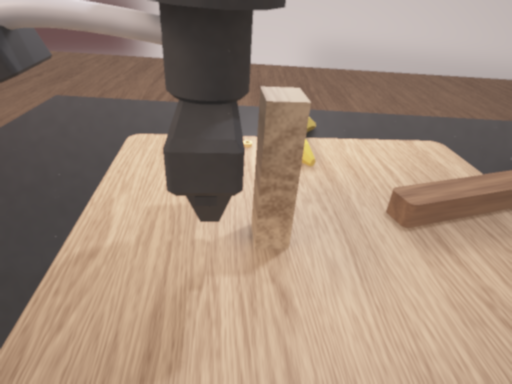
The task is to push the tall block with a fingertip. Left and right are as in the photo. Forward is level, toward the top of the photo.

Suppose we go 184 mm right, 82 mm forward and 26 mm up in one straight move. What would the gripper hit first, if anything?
The tall block
